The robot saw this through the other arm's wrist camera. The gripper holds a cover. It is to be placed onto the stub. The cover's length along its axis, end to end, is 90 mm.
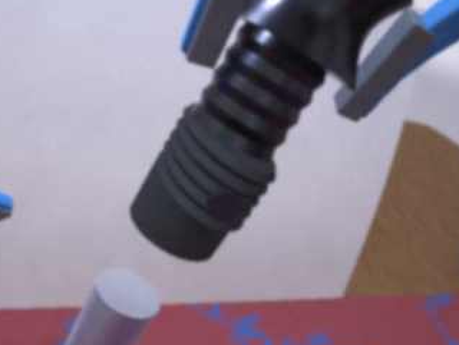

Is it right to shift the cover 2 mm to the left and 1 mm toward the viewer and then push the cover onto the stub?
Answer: Yes. It's already straight, so go ahead.
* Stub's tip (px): (128, 291)
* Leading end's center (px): (172, 229)
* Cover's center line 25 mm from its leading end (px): (215, 160)
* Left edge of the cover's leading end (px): (131, 204)
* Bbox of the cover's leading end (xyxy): [129, 199, 213, 262]
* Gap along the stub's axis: 28 mm
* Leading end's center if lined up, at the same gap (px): (165, 226)
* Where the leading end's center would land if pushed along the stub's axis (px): (135, 293)
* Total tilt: 1.9°
